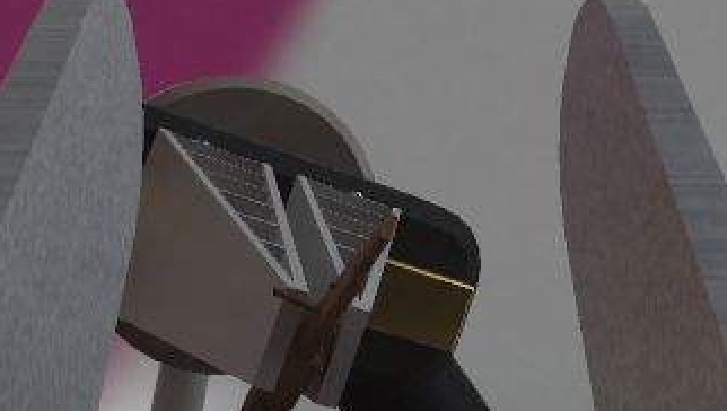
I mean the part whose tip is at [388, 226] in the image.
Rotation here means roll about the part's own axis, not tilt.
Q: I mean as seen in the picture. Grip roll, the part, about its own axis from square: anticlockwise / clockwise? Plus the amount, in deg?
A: 9° clockwise

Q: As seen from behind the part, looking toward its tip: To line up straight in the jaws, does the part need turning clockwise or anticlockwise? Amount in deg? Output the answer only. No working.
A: 9° clockwise

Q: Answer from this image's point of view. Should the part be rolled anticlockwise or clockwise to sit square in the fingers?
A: anticlockwise
